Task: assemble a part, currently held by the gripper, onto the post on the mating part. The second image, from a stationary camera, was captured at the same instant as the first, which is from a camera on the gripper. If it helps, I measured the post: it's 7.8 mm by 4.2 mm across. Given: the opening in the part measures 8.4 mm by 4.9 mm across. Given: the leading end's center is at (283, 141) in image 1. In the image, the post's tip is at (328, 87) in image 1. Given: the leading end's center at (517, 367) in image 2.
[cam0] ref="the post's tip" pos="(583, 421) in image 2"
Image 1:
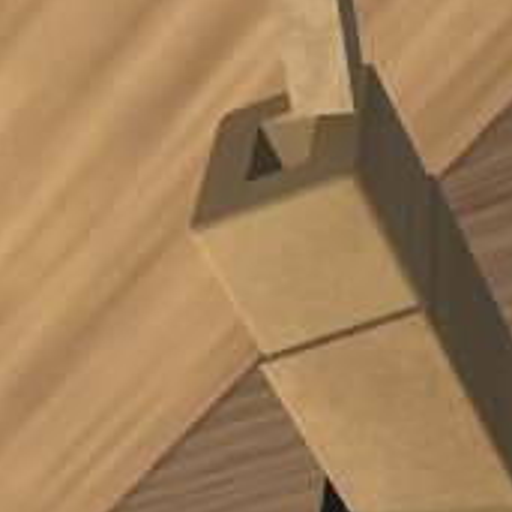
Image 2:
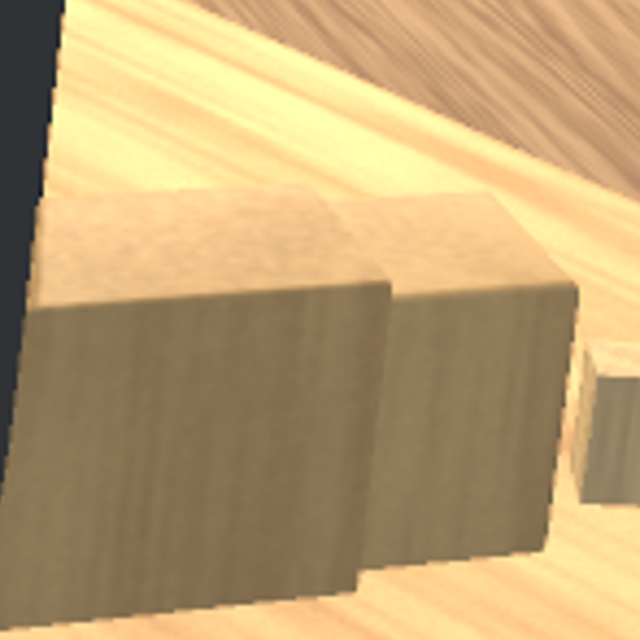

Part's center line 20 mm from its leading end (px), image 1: (397, 349)
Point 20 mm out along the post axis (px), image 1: (366, 317)
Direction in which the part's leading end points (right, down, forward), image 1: [-0.36, -0.76, -0.54]
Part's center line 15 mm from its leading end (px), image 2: (268, 389)
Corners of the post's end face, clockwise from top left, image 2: (585, 339), (597, 375), (580, 503), (569, 465)
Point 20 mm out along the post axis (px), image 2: (224, 398)
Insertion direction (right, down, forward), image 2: [0.99, 0.08, 0.07]
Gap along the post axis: 3.4 mm
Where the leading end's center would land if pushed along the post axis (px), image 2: (575, 371)
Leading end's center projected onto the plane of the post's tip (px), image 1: (275, 99)
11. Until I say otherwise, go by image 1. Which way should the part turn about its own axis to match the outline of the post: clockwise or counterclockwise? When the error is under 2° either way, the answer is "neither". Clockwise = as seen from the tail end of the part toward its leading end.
neither
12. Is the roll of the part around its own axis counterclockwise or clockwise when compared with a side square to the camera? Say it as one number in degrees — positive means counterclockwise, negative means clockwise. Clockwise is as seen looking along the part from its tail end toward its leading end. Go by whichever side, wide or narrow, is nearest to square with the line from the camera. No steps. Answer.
19
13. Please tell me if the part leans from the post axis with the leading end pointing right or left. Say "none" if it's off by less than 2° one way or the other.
Left
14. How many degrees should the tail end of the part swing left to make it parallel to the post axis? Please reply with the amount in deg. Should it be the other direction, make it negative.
17
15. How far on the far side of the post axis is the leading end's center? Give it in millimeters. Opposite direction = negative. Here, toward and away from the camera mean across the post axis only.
-0.4
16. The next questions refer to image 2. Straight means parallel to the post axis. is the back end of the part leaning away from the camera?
no
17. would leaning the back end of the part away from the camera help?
yes
